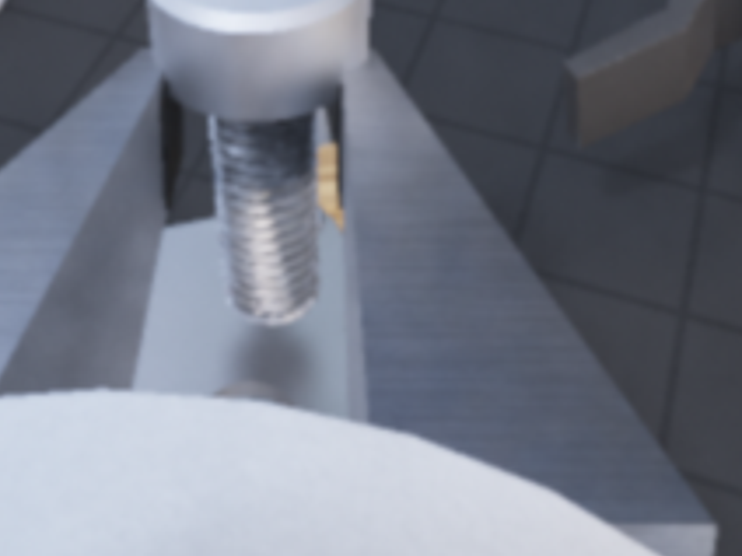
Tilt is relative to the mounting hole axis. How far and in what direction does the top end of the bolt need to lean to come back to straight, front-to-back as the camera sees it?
7° toward the camera

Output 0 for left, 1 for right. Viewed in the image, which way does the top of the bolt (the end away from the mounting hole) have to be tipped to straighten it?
1

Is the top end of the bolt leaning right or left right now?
Left

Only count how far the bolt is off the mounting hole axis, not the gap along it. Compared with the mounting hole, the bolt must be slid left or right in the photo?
Left

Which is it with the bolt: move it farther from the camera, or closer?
Move it closer to the camera, 18.6 mm.

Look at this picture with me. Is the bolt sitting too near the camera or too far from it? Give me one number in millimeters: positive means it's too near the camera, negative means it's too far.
-18.6 mm
